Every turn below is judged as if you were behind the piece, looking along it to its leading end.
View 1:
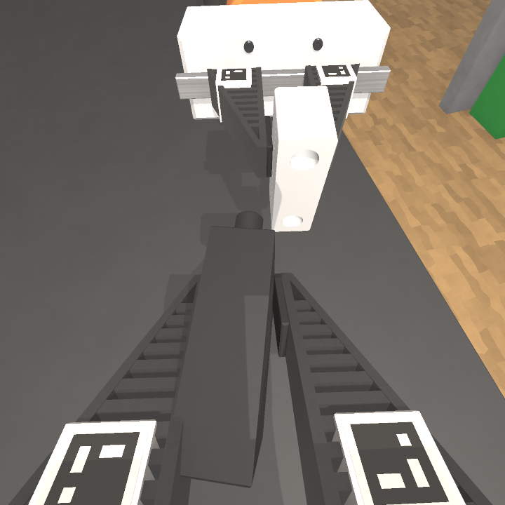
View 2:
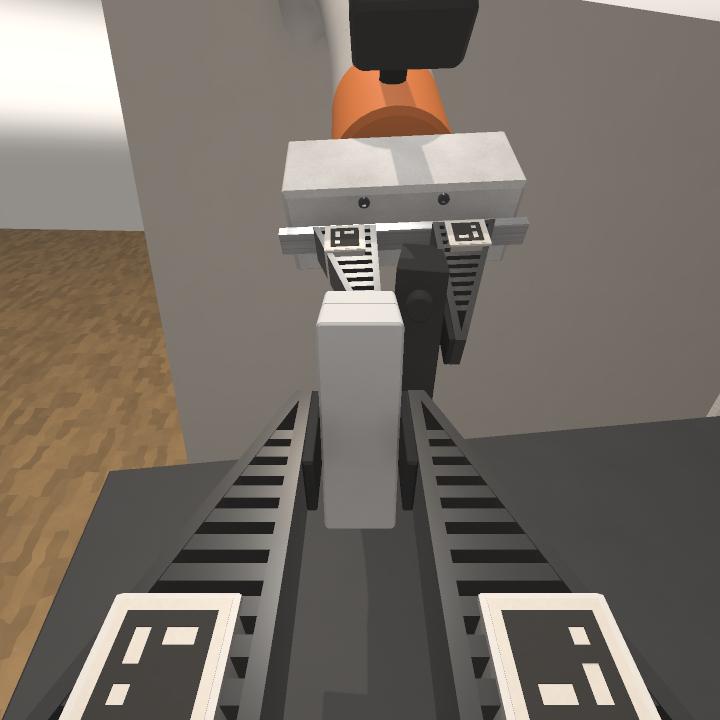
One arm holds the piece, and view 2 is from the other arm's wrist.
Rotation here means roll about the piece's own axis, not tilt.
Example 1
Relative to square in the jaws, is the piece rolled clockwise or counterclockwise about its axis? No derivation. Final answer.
Counterclockwise
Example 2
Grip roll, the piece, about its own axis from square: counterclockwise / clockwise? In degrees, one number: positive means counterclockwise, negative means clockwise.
5
